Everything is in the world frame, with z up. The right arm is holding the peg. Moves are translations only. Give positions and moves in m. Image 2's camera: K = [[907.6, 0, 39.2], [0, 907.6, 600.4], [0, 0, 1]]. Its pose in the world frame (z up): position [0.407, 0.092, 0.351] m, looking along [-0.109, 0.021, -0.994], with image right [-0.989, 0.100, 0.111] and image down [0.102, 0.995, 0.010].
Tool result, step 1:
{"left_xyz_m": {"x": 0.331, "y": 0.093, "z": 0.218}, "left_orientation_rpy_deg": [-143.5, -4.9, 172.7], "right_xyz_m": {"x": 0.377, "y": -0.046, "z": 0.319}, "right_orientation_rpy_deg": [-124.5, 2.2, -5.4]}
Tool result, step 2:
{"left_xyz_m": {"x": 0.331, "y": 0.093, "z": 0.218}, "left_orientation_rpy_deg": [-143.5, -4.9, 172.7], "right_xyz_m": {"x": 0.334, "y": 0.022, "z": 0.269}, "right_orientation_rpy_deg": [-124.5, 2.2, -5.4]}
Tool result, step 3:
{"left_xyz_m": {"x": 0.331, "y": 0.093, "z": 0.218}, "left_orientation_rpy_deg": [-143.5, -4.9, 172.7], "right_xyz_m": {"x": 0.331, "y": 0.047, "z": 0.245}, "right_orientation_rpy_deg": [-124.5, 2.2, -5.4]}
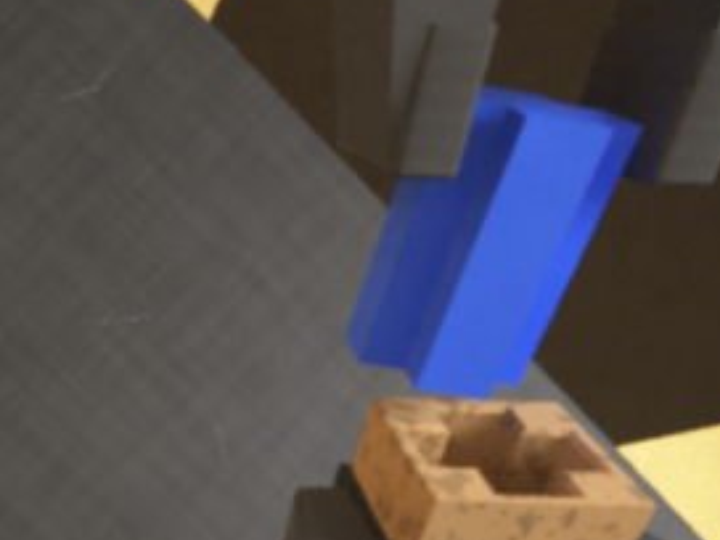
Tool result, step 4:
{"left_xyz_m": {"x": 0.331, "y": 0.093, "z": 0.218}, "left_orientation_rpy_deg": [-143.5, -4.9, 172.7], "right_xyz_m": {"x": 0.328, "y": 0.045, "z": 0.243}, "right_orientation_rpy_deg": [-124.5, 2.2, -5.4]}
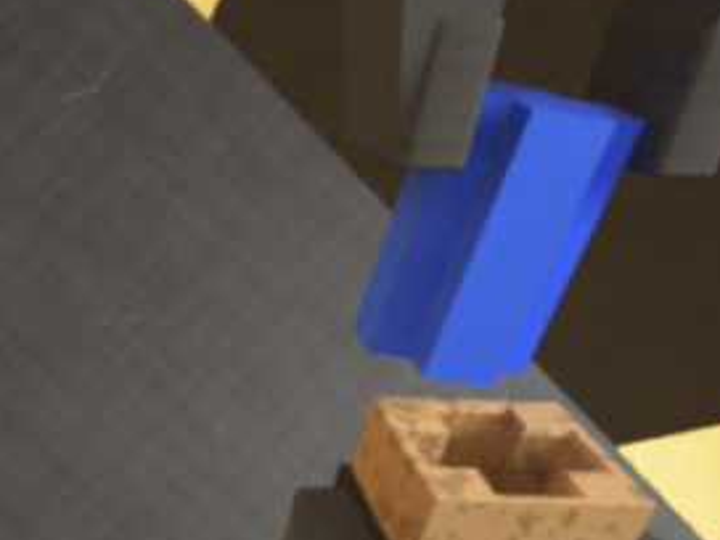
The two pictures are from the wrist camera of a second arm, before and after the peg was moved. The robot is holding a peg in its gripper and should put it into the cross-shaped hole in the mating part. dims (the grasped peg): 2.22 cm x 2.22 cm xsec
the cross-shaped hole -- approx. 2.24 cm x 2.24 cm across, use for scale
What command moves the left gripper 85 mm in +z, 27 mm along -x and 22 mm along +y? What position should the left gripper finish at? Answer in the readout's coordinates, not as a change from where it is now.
{"x": 0.304, "y": 0.115, "z": 0.303}

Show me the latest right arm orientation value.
[-124.5, 2.2, -5.4]

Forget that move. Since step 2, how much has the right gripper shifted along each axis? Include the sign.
{"x": -0.006, "y": 0.023, "z": -0.026}
